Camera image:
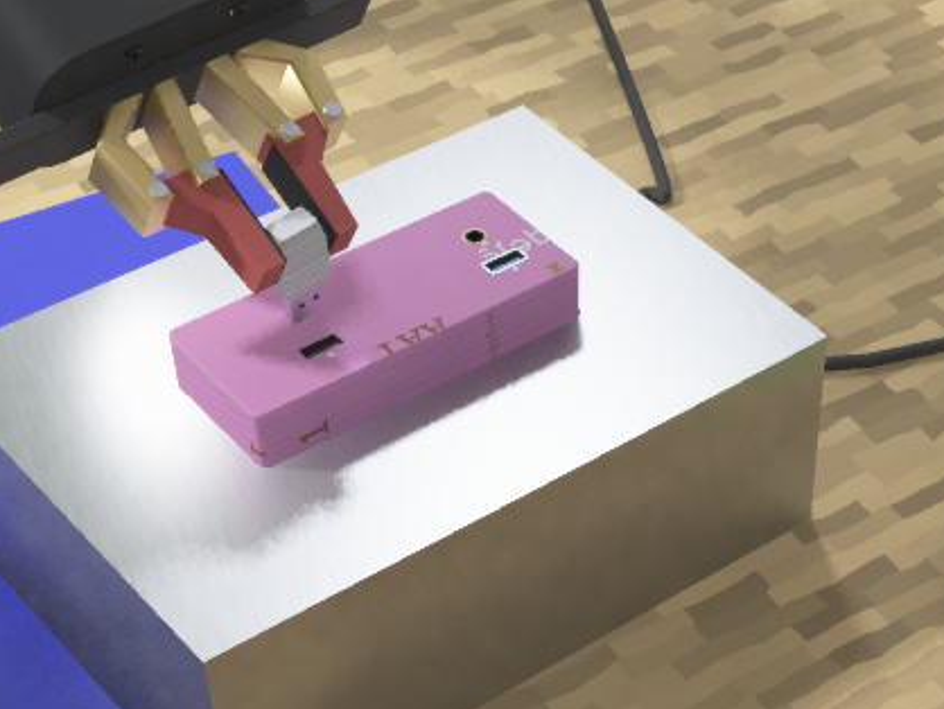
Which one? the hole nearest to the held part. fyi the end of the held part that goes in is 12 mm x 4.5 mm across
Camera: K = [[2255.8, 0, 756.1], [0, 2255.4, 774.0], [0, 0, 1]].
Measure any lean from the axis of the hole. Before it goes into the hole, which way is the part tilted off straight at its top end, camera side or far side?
Camera side
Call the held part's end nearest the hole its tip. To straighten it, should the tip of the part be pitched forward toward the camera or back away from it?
The tip should be pitched forward toward the camera.
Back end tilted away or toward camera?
toward
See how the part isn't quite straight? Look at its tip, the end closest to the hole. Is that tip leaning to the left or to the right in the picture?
Right
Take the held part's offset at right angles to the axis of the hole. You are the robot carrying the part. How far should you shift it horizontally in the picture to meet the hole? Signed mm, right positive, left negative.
+2.8 mm
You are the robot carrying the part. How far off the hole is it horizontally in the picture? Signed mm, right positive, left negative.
-2.8 mm
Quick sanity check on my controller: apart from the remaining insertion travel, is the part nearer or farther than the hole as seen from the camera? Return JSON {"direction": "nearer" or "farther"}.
{"direction": "farther"}
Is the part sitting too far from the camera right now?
Yes
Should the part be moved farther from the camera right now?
No
